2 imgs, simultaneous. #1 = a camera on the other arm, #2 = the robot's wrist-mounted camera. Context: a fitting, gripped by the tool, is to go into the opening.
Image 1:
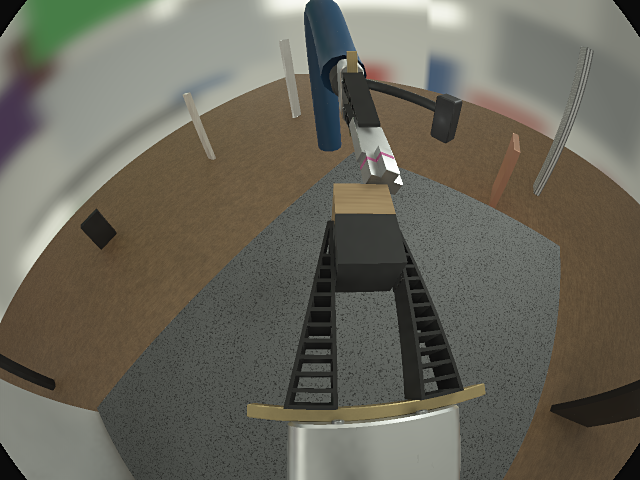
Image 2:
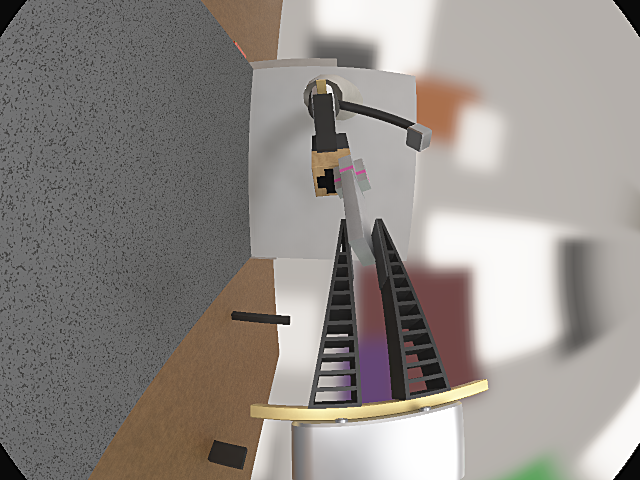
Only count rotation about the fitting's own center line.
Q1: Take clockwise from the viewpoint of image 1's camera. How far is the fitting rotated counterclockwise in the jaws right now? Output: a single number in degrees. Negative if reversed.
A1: -24
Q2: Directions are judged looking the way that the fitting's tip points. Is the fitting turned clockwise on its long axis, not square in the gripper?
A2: no
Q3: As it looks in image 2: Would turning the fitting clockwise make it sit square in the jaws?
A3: yes
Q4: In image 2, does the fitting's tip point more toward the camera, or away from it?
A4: away
